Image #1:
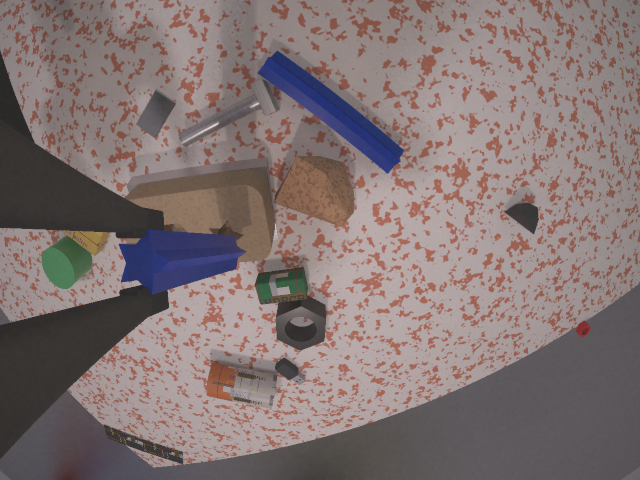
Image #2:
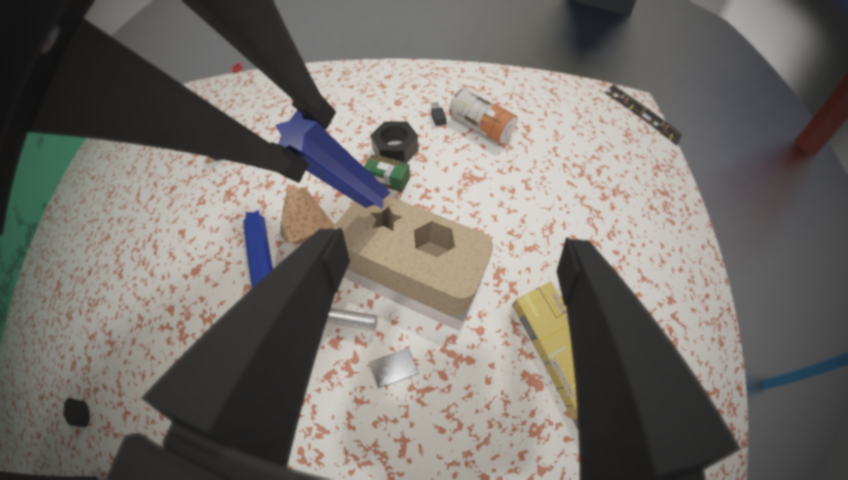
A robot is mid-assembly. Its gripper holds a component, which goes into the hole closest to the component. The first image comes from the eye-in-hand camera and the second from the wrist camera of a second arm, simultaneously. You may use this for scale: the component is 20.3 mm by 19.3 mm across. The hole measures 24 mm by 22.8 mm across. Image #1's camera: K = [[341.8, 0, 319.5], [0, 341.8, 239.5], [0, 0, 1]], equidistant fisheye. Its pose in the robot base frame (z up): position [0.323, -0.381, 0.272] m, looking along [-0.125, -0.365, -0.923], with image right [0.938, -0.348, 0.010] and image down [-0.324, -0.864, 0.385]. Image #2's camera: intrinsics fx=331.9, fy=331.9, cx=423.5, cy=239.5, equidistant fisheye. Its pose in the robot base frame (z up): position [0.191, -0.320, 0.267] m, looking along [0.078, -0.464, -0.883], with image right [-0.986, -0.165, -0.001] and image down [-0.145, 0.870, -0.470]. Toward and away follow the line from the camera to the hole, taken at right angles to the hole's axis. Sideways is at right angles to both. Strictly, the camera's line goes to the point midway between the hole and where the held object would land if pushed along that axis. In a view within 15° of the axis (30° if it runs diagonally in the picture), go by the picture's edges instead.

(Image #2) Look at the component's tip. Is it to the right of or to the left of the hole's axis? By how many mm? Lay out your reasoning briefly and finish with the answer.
Tip at (376, 196), hole at (385, 218)
Gap along the axis ≈ 18.9 mm
Pushed straight in, it lands at (377, 214)
Its miss has a component of 8.3 px to the left
Scale that way ≈ 1.4 px/mm
Offset = 8.3 / 1.4 = 5.9 mm
Answer: left, 5.9 mm
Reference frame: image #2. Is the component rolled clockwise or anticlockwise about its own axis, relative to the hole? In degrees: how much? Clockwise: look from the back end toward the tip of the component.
clockwise, 2 degrees
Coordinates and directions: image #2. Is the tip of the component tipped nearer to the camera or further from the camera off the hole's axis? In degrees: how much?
further, 29 degrees
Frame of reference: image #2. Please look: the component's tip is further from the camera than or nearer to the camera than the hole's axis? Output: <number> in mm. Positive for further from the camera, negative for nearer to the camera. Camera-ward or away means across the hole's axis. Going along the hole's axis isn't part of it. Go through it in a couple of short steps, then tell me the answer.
Image #2: tip at (376, 196), hole at (385, 218)
Image #1: tip at (230, 252), hole at (225, 236)
Let g be the gap along the axis, d the offset away from image #2's camera, and s the offset to the right in image #2
s ≈ -5.9 mm
In image #2 it looks 15.0 mm out along the axis: 0.65 g + 0.76 d + 0.01 s = 15.0
In image #1 it looks 6.0 mm across the axis (right is positive): 0.89 d - 0.46 s = 6.0
Solving: g = 18.9 mm, d = 3.7 mm
Answer: 3.7
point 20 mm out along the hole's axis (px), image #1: (219, 254)
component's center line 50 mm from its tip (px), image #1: (201, 255)
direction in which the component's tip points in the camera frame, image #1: [0.02, 0.01, 1.00]
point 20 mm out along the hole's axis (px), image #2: (385, 198)
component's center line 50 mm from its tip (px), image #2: (347, 173)
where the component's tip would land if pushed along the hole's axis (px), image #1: (235, 236)
